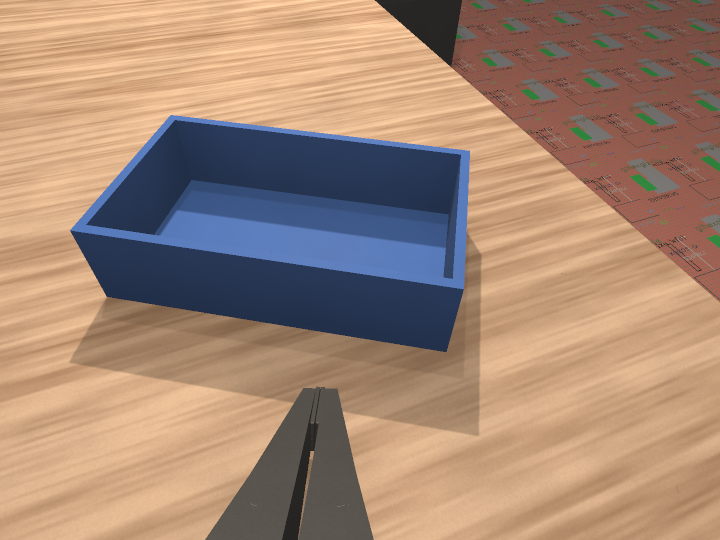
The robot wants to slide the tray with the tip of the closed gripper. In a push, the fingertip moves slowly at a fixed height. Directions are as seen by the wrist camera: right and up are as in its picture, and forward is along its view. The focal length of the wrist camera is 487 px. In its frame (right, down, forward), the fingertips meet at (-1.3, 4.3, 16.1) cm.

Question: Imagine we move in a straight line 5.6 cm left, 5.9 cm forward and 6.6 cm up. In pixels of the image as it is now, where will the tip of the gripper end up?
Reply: (207, 218)

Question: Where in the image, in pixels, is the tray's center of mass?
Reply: (295, 230)

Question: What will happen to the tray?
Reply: It slides, and turns clockwise by about 25° (seen from above).

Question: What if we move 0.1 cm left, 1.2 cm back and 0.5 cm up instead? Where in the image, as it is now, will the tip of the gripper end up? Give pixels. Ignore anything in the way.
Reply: (315, 394)
